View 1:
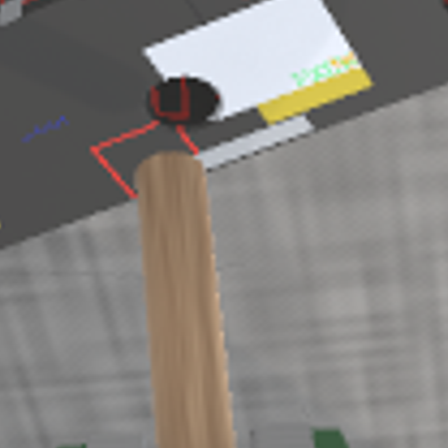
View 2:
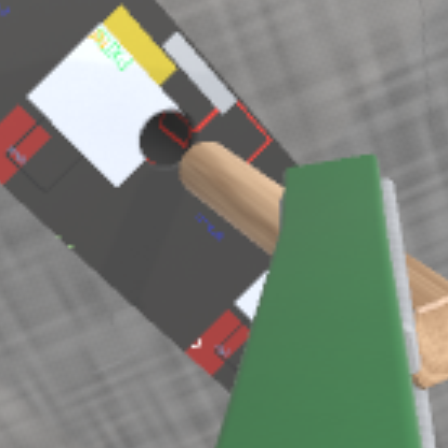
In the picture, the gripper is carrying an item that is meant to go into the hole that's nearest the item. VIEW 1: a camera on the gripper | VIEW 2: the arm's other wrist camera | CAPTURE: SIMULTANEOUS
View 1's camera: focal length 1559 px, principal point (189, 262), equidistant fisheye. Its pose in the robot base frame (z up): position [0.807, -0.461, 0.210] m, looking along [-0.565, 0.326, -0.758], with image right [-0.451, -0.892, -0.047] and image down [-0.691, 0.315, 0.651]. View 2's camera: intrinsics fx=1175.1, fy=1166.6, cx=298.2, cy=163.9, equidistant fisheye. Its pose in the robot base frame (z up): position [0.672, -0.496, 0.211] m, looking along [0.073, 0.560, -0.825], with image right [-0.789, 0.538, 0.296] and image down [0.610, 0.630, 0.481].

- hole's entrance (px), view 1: (182, 105)
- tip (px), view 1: (170, 174)
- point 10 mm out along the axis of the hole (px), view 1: (186, 160)
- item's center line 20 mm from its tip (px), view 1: (181, 296)
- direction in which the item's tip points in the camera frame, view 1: [-0.08, -0.80, 0.59]
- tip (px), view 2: (204, 167)
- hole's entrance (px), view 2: (167, 139)
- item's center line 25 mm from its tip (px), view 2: (274, 218)
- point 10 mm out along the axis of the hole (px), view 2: (190, 158)
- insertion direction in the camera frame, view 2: [-0.47, -0.33, 0.82]
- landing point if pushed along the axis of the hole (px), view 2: (179, 147)
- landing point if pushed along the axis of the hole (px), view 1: (166, 114)

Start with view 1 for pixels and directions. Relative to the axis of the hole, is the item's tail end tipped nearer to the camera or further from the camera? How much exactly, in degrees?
1 degree further

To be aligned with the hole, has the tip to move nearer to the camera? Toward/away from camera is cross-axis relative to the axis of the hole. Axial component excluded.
yes

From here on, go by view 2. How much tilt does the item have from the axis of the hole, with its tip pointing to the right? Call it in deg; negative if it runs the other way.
-1
